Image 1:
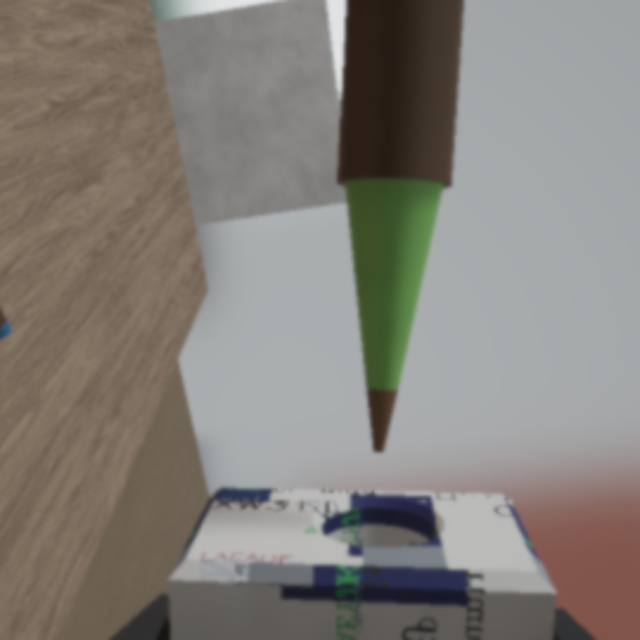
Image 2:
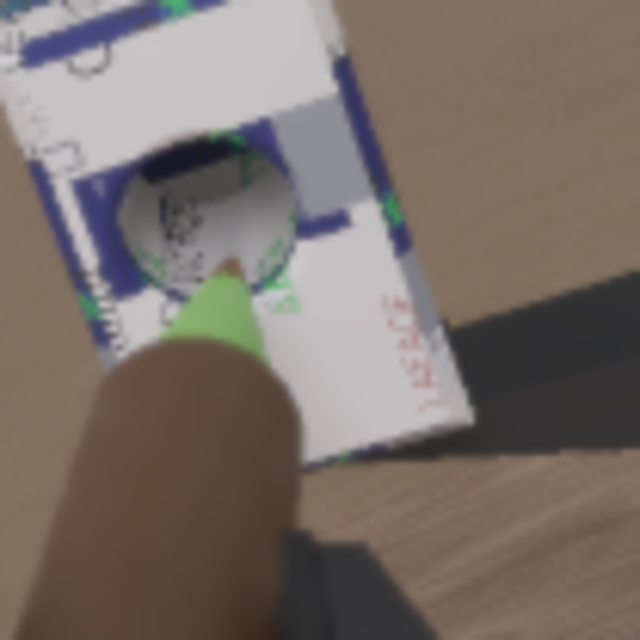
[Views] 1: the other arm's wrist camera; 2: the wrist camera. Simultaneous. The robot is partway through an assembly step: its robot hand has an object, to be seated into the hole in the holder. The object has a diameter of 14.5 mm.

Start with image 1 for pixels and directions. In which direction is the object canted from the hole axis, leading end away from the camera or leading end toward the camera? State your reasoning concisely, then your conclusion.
If it were straight, the object would be seen about 72° from end-on
It's seen about 78° from end-on
Its back end leans 78 - 72 = 6° away from the camera, so its leading end points toward the camera
=> Toward

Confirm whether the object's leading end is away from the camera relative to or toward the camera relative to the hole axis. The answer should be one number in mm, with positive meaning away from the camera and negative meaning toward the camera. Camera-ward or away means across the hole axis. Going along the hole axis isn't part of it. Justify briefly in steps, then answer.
Image 1: leading end at (378, 452), hole at (377, 520)
Image 2: leading end at (232, 264), hole at (209, 227)
Let g be the gap along the axis, d the offset away from image 1's camera, and s the offset to the right in image 1
s ≈ -0.1 mm
In image 1 it looks 9.0 mm out along the axis: 0.92 g + 0.38 d = 9.0
In image 2 it looks 1.5 mm across the axis (right is positive): -0.98 d - 0.21 s = 1.5
Solving: g = 10.4 mm, d = -1.5 mm
=> -1.5
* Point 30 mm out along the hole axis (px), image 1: (382, 303)
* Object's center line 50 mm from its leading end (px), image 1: (401, 56)
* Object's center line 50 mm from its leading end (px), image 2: (173, 540)
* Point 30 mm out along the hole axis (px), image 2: (222, 358)
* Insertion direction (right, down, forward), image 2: [0.10, -0.26, 0.96]
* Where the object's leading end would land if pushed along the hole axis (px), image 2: (227, 223)
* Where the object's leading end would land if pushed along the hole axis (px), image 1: (377, 524)

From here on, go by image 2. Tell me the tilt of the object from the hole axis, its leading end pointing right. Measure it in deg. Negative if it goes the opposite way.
6

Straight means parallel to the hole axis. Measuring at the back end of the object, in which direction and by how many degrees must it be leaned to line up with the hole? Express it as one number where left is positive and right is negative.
-6°
